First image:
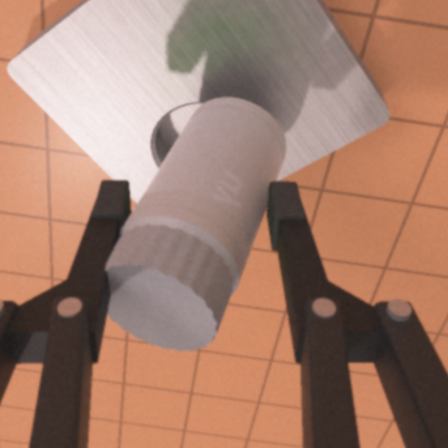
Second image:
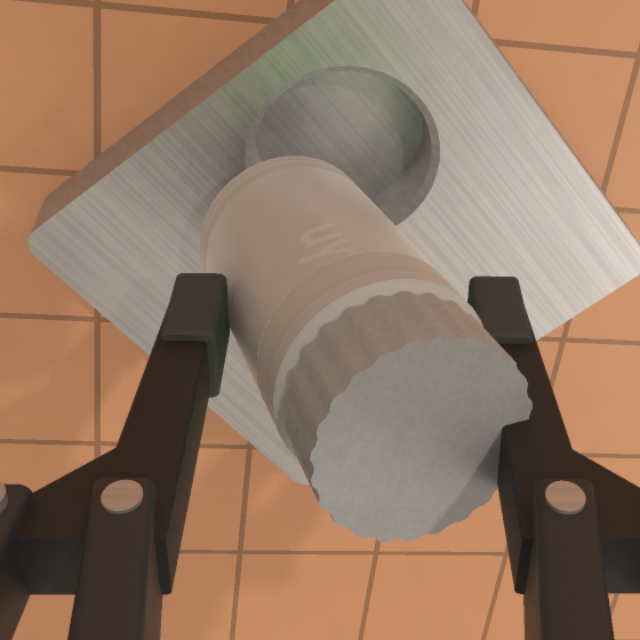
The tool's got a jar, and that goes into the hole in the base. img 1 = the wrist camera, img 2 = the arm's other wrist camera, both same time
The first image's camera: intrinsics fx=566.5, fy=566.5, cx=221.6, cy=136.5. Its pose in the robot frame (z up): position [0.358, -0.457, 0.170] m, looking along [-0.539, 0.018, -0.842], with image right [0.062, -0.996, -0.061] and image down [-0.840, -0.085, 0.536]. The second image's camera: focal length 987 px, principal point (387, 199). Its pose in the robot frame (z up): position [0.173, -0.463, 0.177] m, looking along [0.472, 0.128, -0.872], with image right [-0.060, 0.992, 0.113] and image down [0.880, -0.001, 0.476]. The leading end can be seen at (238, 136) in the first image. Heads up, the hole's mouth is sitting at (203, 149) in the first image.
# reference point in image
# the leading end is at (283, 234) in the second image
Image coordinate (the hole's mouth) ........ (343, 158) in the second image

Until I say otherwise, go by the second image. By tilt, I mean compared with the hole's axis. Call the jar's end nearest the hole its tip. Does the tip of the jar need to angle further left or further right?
Further right
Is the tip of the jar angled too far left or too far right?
Too far left
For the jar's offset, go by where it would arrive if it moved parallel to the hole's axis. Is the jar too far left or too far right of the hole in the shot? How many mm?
Left, 12.3 mm
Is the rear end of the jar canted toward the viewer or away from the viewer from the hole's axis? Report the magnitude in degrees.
5° toward
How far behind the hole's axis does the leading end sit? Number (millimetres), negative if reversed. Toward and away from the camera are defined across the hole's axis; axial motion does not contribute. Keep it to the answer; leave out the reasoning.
+10.0
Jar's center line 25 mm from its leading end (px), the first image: (212, 189)
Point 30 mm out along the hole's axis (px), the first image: (194, 206)
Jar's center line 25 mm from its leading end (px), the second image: (325, 295)
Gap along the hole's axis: 8.2 mm
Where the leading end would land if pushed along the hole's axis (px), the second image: (282, 212)
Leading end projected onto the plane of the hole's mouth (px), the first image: (239, 122)
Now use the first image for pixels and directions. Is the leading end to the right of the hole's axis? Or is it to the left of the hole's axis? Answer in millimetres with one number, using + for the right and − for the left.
+10.6
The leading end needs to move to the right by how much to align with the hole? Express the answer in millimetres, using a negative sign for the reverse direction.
-10.6
